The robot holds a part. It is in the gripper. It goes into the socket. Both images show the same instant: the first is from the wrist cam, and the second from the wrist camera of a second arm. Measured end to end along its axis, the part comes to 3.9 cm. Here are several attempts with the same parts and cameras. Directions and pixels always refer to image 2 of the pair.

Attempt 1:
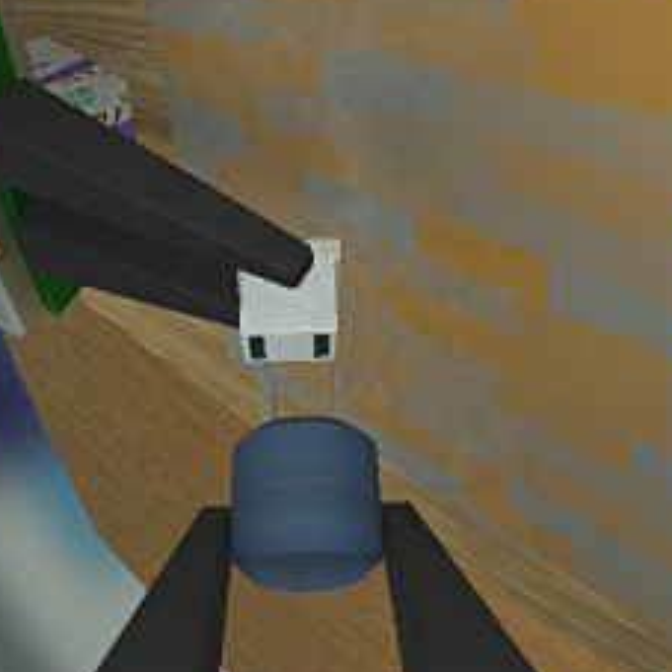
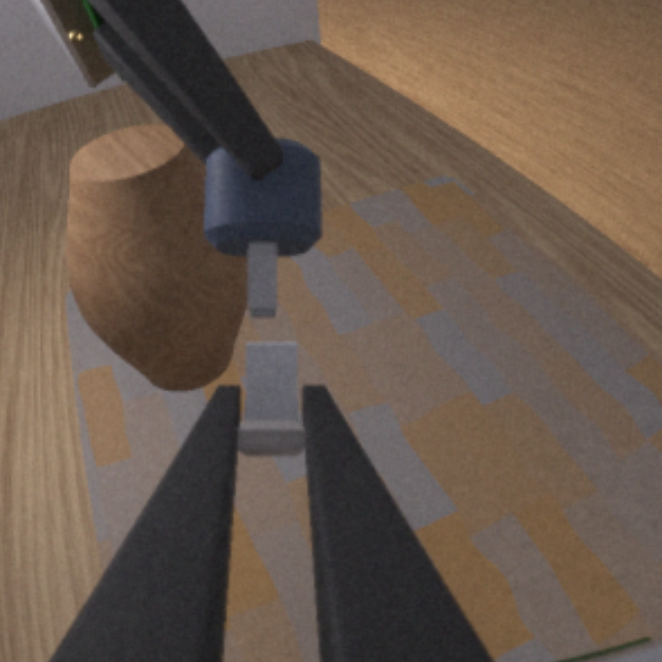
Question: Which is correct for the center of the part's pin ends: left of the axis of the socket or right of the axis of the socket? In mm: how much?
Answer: left, 1.9 mm
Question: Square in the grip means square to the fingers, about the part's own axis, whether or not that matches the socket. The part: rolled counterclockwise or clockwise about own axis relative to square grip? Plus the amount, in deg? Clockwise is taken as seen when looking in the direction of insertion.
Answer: 0°
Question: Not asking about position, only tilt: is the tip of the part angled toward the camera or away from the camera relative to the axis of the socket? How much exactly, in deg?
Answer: 0°
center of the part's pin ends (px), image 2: (262, 314)

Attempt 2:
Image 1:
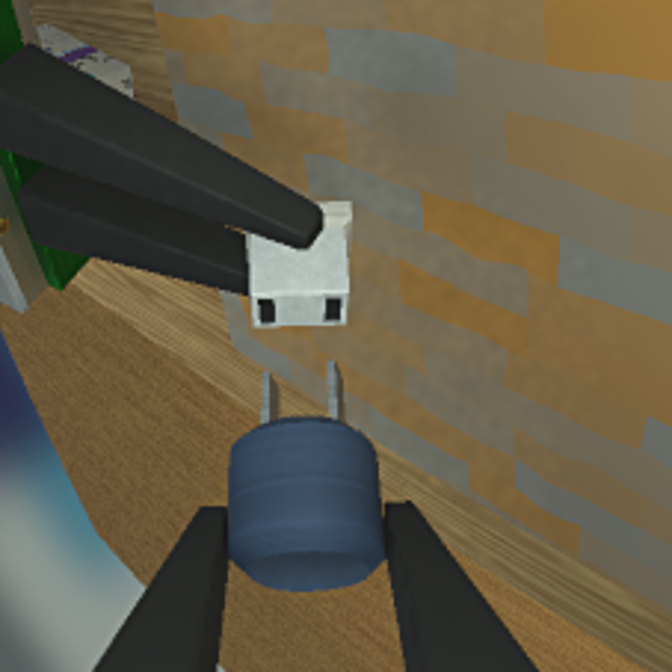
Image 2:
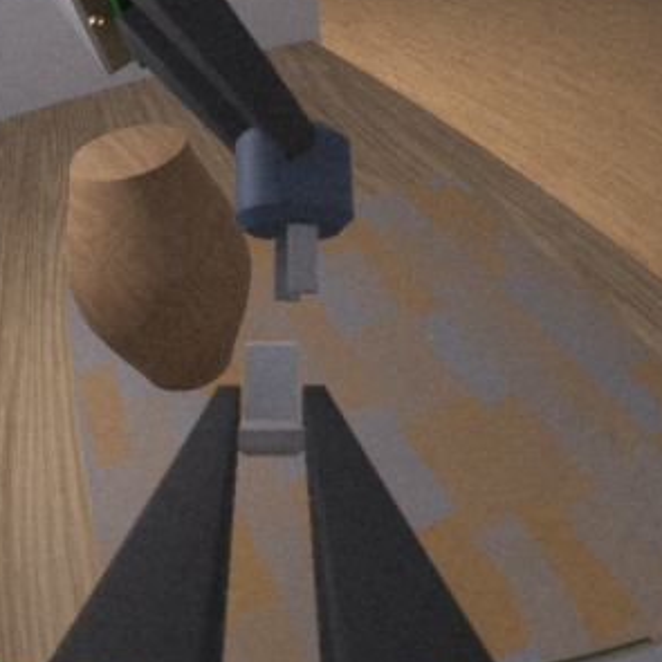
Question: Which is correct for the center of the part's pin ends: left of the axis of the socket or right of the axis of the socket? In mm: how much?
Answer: right, 5.2 mm
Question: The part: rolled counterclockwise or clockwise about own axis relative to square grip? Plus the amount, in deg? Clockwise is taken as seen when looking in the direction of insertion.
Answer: counterclockwise, 15°
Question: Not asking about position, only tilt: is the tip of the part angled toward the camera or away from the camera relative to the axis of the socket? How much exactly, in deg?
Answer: 0°
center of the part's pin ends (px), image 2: (294, 297)

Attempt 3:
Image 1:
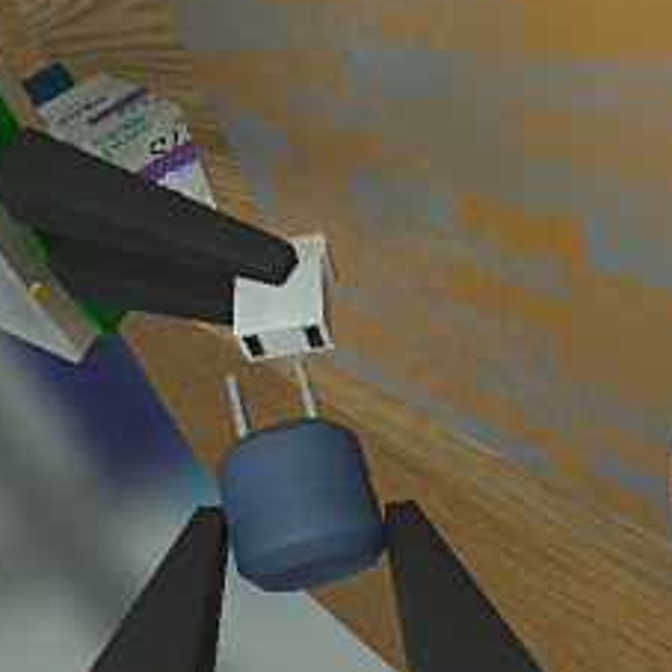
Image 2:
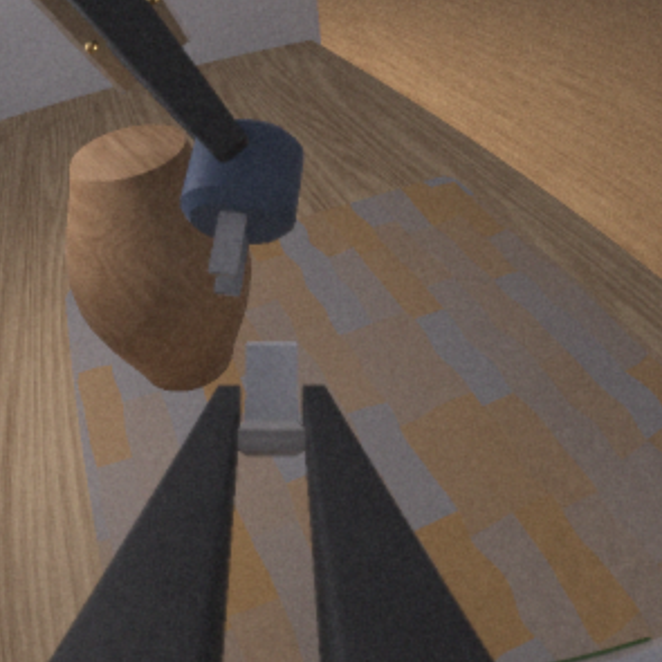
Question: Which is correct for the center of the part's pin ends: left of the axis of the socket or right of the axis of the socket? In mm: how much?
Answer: left, 10.7 mm
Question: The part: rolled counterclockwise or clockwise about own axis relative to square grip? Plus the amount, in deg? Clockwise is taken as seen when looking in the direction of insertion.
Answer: counterclockwise, 10°
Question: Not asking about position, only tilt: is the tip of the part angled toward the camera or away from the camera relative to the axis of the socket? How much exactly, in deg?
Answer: toward, 11°
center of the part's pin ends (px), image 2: (224, 285)
